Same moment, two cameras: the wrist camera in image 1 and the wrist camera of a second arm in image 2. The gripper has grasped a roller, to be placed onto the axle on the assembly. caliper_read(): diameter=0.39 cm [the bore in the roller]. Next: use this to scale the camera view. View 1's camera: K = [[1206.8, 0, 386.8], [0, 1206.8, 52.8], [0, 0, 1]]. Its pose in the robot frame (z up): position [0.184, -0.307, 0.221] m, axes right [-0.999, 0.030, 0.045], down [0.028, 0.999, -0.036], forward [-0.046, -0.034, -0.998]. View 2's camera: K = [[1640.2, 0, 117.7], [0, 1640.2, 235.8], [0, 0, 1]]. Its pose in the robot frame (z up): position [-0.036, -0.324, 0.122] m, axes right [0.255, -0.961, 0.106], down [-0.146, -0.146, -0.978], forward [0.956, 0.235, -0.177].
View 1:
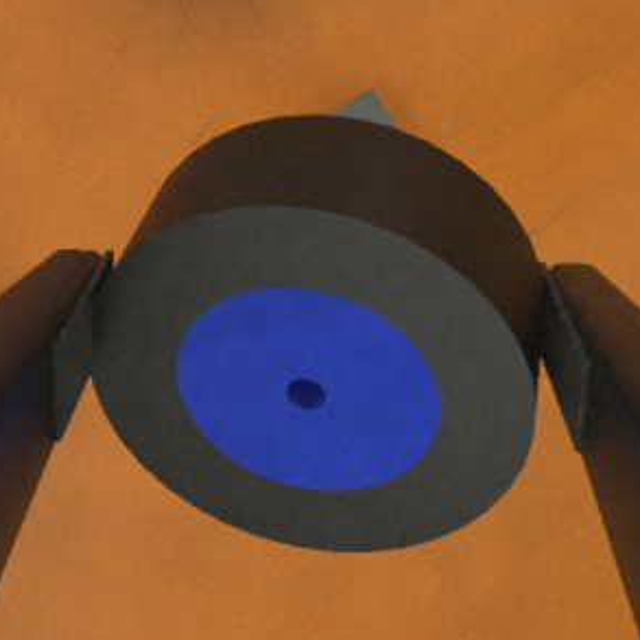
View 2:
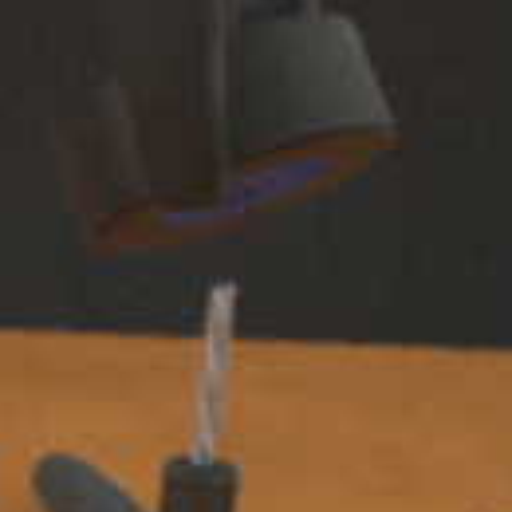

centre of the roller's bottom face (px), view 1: (340, 285)
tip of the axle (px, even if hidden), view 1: (350, 278)
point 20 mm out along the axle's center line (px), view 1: (352, 307)
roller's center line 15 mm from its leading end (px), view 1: (309, 383)
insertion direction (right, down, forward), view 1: [-0.04, 0.04, 1.00]
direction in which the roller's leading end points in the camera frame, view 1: [0.17, -0.47, 0.87]
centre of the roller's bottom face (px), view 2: (244, 195)
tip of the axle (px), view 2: (223, 284)
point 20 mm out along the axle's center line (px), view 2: (240, 141)
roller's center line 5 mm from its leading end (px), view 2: (231, 162)
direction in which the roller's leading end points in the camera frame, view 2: [0.33, 0.93, -0.18]
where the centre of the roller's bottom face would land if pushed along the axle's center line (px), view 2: (233, 284)
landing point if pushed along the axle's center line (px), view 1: (339, 268)
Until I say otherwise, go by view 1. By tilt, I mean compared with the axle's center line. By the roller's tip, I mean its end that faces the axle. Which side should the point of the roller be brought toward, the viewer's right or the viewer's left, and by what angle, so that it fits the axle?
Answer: The viewer's left, 12°
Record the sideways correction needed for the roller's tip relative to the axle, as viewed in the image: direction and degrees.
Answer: Left, 12°
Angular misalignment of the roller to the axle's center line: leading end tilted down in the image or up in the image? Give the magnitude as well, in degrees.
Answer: up, 30 degrees
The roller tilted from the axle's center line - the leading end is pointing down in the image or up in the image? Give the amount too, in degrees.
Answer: up, 30 degrees
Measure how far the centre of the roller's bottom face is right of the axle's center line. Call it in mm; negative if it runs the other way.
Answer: -1.3
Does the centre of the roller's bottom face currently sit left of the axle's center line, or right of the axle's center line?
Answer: left
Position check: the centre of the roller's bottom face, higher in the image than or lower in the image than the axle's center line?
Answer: higher
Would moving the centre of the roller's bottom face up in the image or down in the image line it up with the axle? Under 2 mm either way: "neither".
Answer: neither
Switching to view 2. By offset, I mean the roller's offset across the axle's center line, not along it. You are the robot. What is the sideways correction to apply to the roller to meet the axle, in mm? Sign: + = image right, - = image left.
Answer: -1.3 mm
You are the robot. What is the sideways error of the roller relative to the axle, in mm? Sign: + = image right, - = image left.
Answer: +1.3 mm
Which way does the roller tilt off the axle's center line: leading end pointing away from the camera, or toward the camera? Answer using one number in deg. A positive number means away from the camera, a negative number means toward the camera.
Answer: -20
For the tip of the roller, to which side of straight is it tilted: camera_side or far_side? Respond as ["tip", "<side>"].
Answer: ["tip", "camera_side"]
